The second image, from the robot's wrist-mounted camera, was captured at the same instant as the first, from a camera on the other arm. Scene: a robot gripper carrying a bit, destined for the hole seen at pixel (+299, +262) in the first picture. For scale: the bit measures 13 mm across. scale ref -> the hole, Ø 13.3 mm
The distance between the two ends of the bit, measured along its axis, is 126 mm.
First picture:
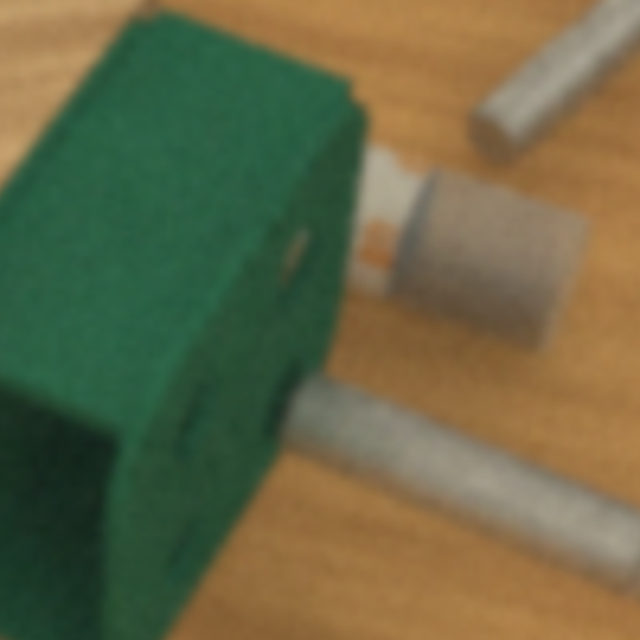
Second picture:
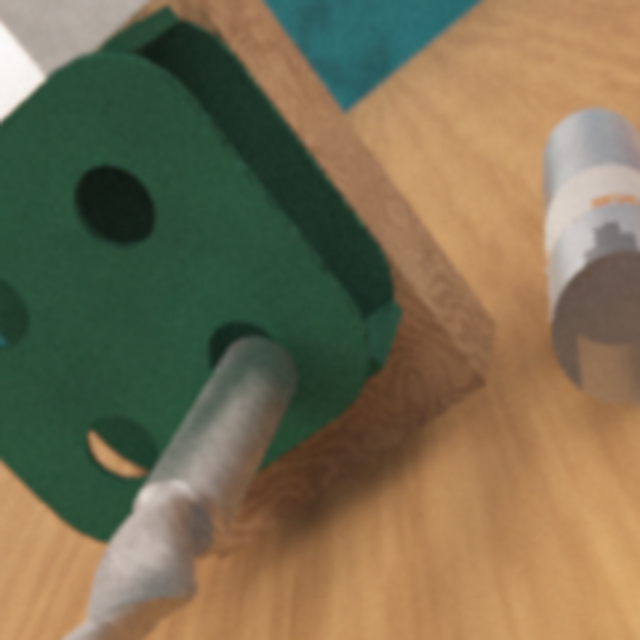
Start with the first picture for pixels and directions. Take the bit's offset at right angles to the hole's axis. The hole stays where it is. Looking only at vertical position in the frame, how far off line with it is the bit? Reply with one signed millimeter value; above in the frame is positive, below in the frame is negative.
-19.5 mm
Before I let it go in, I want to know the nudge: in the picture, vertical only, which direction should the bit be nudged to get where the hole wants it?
Up
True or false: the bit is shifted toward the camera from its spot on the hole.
False
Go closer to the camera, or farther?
Closer.
